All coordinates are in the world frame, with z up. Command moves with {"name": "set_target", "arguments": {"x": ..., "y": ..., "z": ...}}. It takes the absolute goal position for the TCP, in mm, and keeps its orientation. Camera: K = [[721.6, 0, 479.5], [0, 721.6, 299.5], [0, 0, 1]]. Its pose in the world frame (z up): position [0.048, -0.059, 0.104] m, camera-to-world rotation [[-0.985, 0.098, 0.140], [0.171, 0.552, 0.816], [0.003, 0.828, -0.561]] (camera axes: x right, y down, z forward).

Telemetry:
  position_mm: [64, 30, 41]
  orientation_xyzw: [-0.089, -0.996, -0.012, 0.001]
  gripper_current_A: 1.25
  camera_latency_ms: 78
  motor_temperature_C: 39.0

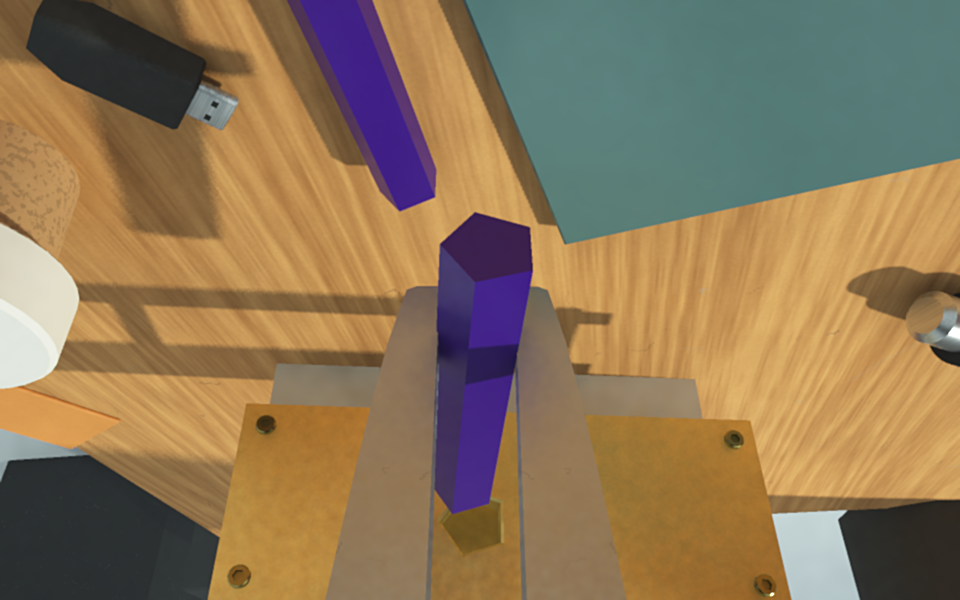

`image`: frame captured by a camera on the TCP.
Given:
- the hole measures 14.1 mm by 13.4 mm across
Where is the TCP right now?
[64, 30, 41]
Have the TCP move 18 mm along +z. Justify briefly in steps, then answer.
Now at [64, 30, 41]
Move by [0, 0, 18]
x: 64 + 0 = 64
y: 30 + 0 = 30
z: 41 + 18 = 59
So: {"name": "set_target", "arguments": {"x": 64, "y": 30, "z": 59}}
